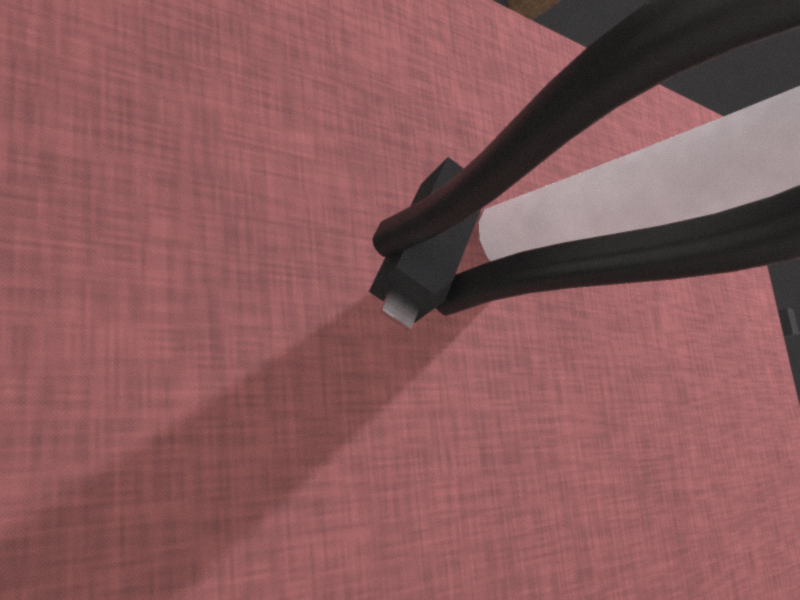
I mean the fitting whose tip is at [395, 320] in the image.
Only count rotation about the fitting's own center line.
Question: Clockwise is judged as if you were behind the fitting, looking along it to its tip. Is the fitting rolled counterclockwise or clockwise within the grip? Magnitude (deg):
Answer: clockwise, 14°
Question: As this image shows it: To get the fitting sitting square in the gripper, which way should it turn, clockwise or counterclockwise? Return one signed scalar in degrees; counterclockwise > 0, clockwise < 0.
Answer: -14
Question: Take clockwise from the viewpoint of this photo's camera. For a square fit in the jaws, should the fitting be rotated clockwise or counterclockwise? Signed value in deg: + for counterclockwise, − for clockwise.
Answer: -14
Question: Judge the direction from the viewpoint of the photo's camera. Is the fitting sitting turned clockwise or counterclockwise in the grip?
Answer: counterclockwise
